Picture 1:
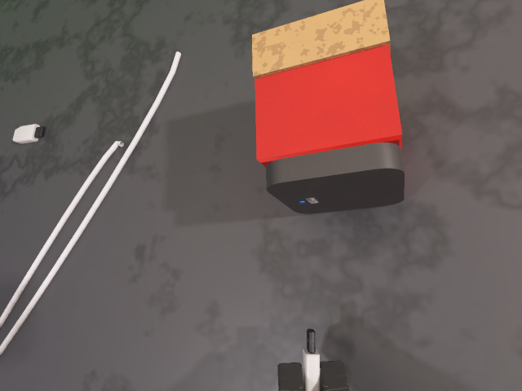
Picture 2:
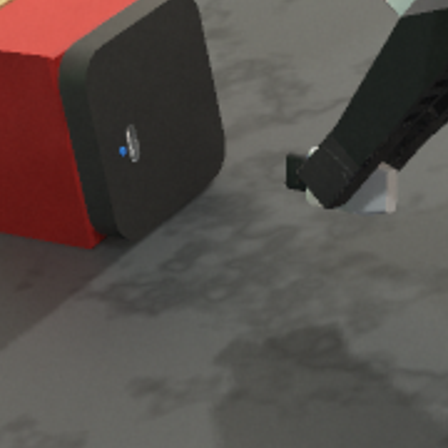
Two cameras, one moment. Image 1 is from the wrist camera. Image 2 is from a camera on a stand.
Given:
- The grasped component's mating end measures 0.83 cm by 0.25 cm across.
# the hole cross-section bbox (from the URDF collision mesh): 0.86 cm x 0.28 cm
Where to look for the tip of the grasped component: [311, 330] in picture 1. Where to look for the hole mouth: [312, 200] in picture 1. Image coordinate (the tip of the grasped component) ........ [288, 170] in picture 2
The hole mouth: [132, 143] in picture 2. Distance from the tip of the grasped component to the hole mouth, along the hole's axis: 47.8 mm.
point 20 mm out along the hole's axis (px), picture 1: [315, 251]
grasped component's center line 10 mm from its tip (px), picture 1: [311, 360]
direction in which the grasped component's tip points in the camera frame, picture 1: [0.04, -0.97, 0.25]
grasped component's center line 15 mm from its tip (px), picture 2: [342, 180]
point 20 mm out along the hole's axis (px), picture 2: [199, 153]
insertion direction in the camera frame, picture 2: [-0.78, -0.10, 0.62]
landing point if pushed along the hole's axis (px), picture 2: [122, 144]
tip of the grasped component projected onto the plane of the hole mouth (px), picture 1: [303, 200]

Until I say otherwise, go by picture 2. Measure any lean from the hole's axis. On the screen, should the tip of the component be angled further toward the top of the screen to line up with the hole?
No

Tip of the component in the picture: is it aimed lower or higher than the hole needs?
higher

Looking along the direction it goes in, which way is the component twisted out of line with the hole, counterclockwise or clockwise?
It's twisted 18° clockwise out of line.

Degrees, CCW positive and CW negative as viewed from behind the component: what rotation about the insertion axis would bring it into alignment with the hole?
18°

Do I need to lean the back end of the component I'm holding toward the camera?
No.

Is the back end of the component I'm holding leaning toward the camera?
Yes.

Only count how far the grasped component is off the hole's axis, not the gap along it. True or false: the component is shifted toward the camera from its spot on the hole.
True

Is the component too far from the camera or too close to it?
Too close to the camera, by 3.6 mm.

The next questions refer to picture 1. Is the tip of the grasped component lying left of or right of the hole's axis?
left
